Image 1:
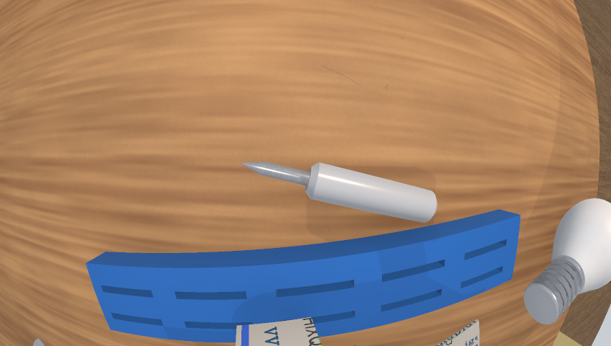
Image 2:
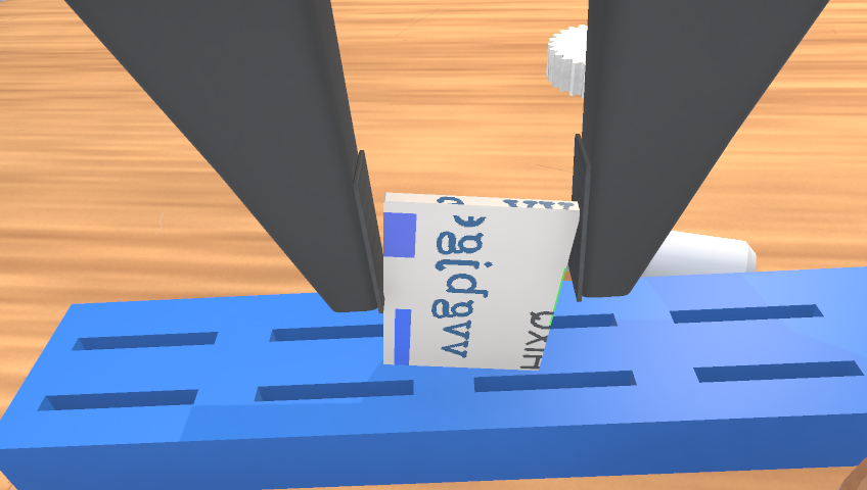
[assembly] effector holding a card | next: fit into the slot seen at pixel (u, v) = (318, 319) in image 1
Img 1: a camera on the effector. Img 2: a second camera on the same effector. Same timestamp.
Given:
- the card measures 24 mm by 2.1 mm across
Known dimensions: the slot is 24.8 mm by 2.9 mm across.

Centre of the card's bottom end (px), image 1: (274, 324)
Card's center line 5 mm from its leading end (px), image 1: (275, 334)
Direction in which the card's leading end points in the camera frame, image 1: [-0.19, -0.10, 0.98]
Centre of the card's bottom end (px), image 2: (461, 362)
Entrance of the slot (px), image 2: (554, 381)
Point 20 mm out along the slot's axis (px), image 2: (564, 287)
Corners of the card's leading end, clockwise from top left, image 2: (384, 354), (536, 360), (538, 371), (383, 365)
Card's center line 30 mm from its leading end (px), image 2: (480, 213)
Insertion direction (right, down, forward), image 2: [0.05, 0.77, 0.63]
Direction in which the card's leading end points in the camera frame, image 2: [-0.05, 0.74, 0.67]
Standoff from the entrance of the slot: 2.8 mm
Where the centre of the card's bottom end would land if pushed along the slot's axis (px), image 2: (461, 374)
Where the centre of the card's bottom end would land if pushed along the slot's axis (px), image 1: (274, 319)
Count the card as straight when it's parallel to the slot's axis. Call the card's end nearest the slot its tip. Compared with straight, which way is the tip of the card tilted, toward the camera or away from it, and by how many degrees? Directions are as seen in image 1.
Toward the camera, 3°
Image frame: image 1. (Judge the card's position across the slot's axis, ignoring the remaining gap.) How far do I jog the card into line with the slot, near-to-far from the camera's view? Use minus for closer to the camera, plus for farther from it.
+1.7 mm
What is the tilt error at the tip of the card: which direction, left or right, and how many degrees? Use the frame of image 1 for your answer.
Left, 6°
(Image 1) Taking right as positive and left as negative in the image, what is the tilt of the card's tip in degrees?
-6°
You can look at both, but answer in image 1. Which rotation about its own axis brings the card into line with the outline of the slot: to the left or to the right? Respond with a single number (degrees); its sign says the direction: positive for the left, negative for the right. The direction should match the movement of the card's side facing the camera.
1
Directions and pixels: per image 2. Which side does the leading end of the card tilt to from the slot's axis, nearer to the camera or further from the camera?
Further
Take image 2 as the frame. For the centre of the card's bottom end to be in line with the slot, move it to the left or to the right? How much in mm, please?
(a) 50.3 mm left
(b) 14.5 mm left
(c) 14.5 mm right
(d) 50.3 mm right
c
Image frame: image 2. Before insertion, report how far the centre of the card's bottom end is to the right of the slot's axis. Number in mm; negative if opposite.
-14.5
